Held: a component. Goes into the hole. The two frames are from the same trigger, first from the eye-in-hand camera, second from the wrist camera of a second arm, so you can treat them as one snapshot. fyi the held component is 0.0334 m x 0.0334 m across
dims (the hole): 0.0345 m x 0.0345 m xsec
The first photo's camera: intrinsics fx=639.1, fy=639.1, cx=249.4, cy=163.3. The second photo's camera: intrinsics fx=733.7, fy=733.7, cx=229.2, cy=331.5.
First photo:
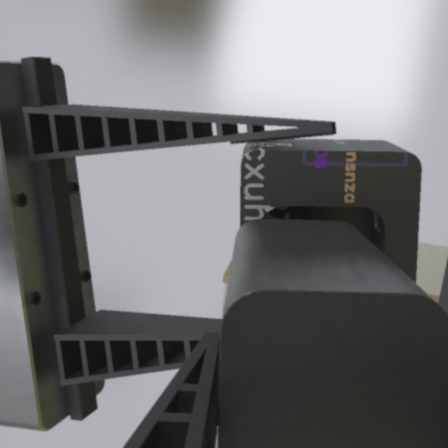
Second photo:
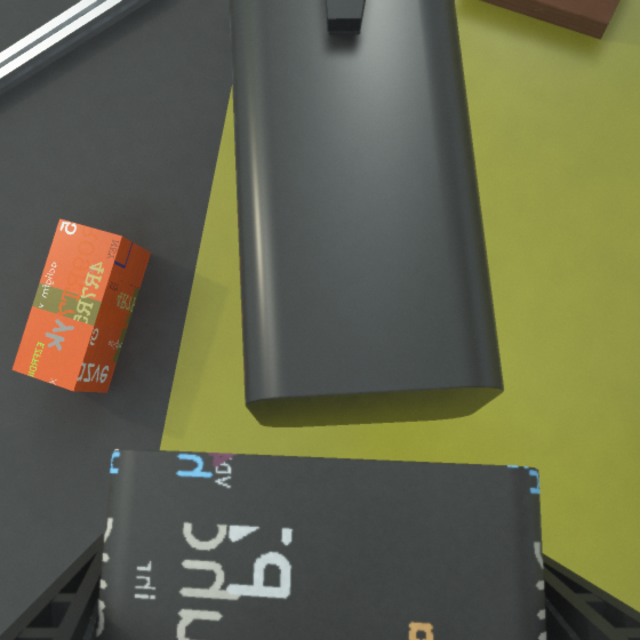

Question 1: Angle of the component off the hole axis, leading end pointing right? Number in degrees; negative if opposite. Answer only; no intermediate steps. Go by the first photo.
-2
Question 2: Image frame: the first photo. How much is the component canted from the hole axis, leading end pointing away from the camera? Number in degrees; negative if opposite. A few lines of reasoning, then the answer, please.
If it were straight, the component would be seen about 19° from end-on
It's seen about 14° from end-on
Its back end leans 19 - 14 = 5° toward the camera, so its leading end points away from the camera
=> 5
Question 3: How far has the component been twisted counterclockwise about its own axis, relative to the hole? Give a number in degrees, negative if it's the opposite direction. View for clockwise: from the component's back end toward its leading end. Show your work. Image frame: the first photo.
Across its leading end, its midline runs from (233, 281) to (360, 284)
Matched to the hole, that would run from (233, 281) to (361, 283)
So it's rolled about 1° clockwise
=> -1
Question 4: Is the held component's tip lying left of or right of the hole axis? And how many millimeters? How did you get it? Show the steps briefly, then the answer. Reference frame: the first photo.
Leading end at (297, 282), hole at (321, 268)
Gap along the axis ≈ 8.0 mm
Pushed straight in, it lands at (295, 273)
Its miss has a component of 26.2 px left
Scale that way ≈ 3.65 px/mm
Offset = 26.2 / 3.65 = 7.2 mm
=> left, 7.2 mm
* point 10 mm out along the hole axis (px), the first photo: (324, 279)
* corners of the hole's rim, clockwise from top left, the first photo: (259, 205), (386, 207), (381, 329), (257, 327)
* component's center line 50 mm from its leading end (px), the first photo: (316, 346)
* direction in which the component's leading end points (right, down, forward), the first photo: [0.00, -0.05, 1.00]
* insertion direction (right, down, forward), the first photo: [0.01, -0.13, 0.99]
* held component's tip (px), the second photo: (367, 410)
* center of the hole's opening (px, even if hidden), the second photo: (353, 468)
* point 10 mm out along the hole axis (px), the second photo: (354, 402)
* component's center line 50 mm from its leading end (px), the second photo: (342, 102)
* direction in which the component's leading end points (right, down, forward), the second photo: [0.03, 0.97, -0.24]
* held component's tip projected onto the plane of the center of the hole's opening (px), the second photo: (367, 466)
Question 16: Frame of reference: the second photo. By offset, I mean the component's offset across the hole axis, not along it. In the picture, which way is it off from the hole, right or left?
right
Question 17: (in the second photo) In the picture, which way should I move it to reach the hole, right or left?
left
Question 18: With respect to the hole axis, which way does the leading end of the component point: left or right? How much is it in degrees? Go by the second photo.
right, 5°
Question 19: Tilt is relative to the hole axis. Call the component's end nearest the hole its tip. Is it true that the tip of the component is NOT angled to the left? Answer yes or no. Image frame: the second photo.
yes
